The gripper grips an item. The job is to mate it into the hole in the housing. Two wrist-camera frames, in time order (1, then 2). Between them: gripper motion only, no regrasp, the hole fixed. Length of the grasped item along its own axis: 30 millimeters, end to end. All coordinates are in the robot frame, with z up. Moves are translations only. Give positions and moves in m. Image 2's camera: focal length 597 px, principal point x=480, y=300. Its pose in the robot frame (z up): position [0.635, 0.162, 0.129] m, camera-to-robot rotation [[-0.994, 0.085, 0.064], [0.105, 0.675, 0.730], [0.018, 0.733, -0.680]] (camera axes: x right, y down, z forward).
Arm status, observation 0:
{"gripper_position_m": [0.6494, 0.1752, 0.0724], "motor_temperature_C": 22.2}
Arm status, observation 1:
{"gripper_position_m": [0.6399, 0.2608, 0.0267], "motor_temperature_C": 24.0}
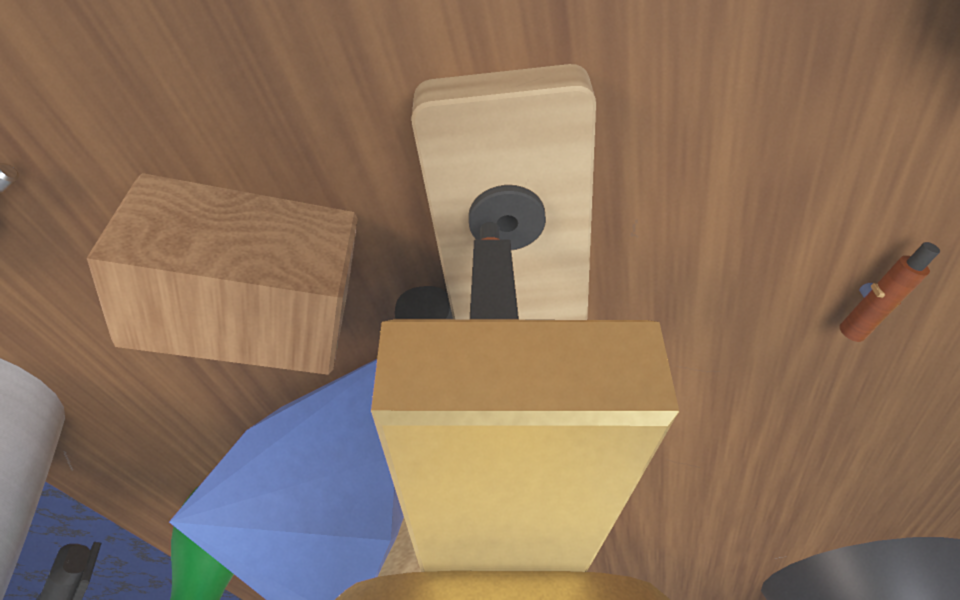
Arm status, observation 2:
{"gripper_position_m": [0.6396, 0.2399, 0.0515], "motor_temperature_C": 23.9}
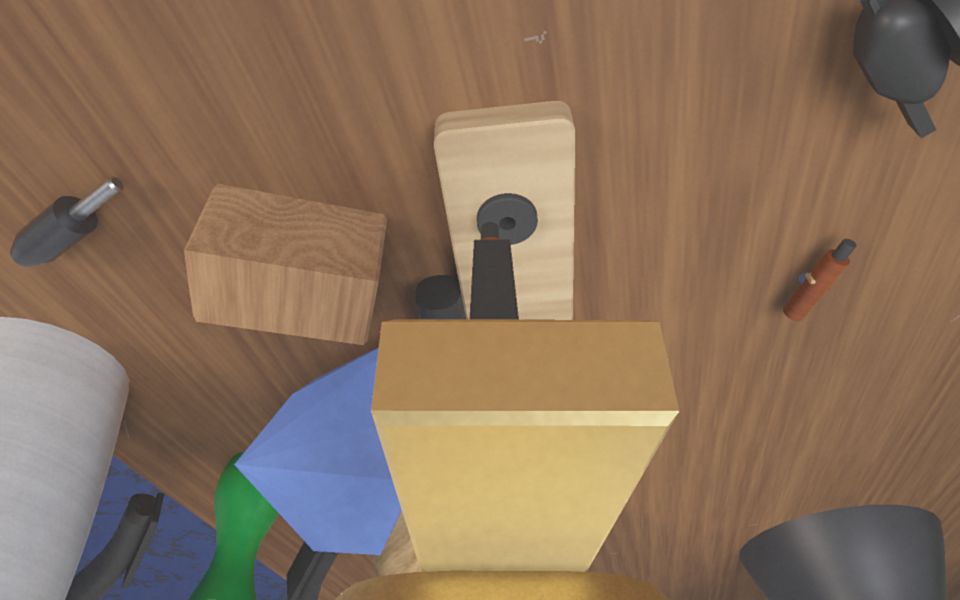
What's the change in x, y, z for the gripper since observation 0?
[-0.0098, 0.0647, -0.0209]
